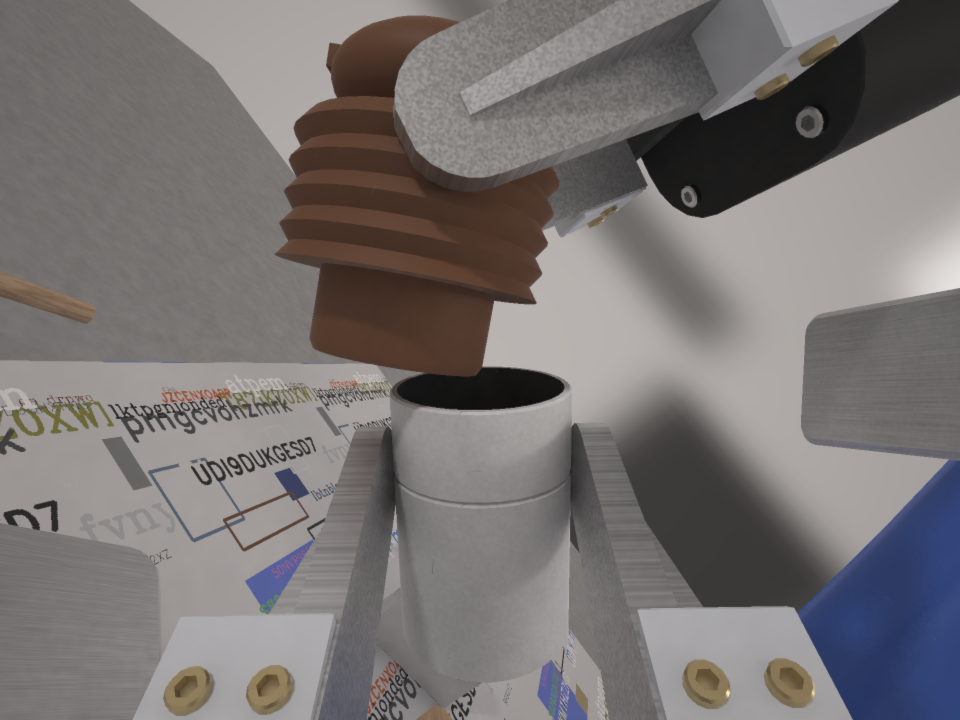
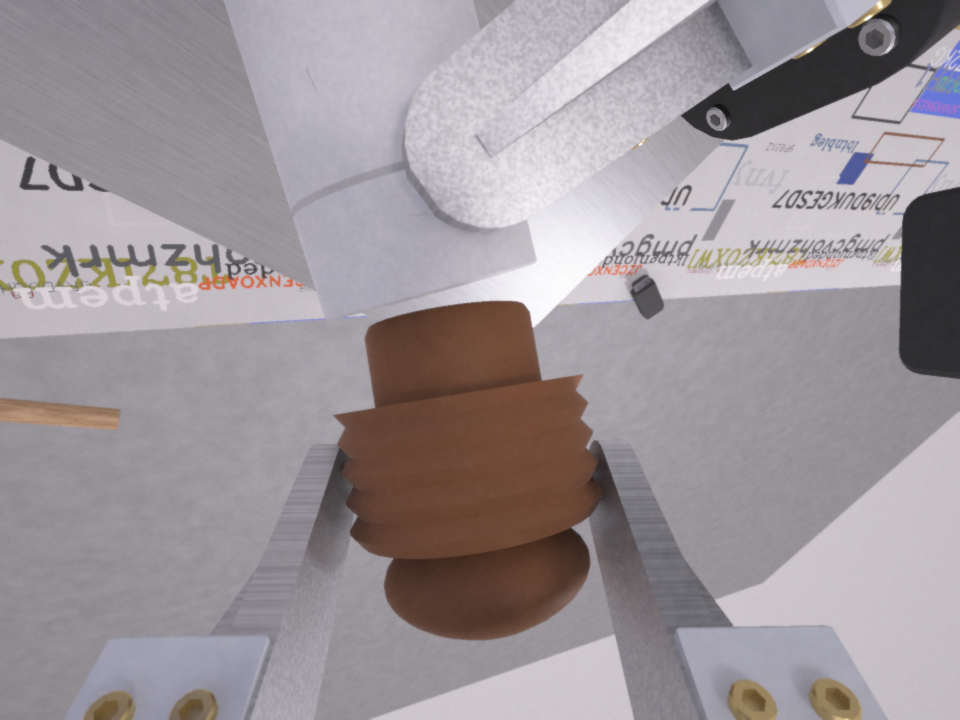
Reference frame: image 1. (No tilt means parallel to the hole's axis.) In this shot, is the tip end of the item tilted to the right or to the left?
It's tilted to the left.
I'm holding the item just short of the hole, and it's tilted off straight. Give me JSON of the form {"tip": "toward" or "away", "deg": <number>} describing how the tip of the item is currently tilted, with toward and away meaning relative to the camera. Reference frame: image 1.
{"tip": "toward", "deg": 7}
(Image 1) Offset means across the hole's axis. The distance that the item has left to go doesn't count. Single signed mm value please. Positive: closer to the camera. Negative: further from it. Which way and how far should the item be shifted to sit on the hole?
-1.8
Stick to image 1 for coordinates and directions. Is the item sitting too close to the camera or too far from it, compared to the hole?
Too close
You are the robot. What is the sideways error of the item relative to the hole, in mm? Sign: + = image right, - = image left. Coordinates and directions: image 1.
-14.6 mm
